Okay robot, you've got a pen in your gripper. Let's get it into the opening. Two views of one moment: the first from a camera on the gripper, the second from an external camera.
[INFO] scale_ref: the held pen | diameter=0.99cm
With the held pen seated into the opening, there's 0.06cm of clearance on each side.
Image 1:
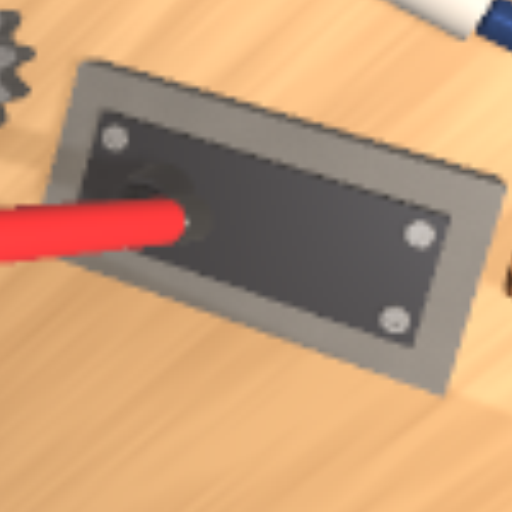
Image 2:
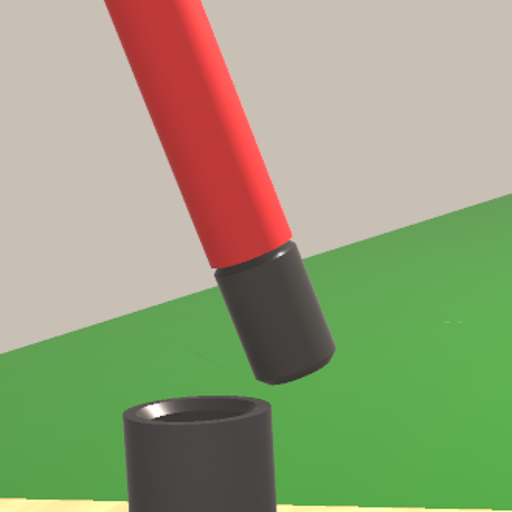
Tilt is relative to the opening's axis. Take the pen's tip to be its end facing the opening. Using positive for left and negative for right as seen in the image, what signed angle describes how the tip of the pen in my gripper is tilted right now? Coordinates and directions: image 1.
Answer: -17.6°
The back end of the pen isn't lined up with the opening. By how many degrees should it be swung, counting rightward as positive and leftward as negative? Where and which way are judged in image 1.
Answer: +17.6°
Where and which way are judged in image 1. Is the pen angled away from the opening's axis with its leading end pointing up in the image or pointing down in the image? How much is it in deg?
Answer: down, 5.5°
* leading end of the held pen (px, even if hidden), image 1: [195, 218]
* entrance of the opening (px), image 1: [139, 212]
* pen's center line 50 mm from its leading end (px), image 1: [76, 228]
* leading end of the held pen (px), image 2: [298, 370]
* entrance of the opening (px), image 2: [197, 409]
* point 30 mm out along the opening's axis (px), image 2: [180, 138]
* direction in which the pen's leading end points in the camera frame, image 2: [0.36, 0.91, 0.21]
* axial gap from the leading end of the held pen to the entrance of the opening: 3 mm
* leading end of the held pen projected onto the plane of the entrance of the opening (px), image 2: [300, 393]
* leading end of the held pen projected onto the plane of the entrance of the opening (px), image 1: [197, 216]
